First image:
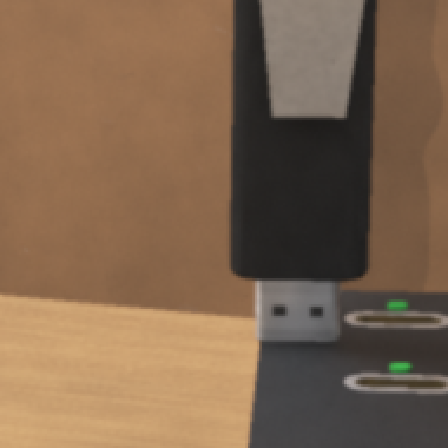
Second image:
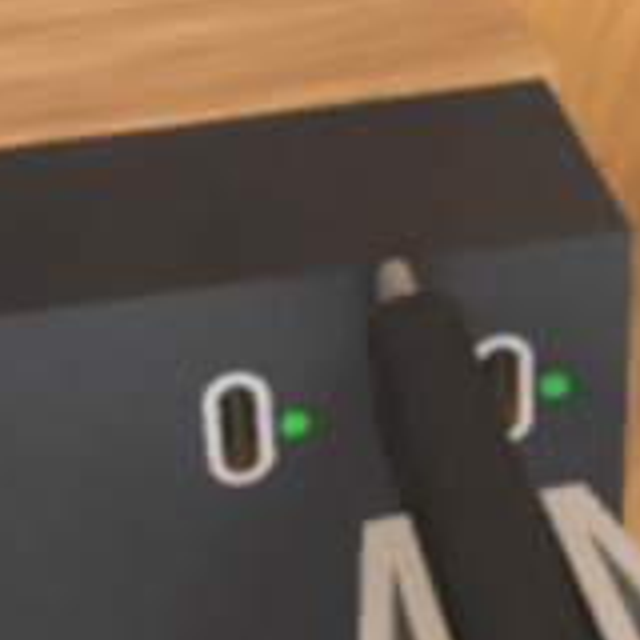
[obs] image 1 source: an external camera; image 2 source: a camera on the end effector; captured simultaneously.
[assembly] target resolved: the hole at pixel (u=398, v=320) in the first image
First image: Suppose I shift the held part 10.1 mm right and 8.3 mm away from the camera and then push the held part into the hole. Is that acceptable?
Yes. It's already straight, so go ahead.
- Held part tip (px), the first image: (296,339)
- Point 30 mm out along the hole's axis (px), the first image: (408,29)
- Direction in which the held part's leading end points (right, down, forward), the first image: [0.00, 0.95, 0.31]
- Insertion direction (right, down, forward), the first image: [0.00, 0.95, 0.31]
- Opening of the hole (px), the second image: (500,391)
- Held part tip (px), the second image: (395,303)
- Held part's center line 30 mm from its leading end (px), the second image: (500,609)
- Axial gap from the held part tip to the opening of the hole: 0.2 mm
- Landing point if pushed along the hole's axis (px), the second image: (395,301)
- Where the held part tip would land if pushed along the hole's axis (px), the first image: (296,341)
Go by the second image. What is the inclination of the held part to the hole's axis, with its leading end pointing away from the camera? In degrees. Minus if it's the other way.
0
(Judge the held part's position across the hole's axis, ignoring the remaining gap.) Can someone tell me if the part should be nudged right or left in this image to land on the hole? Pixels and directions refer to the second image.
It should be nudged right.
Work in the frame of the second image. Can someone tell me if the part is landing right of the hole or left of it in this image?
It's landing left of it.
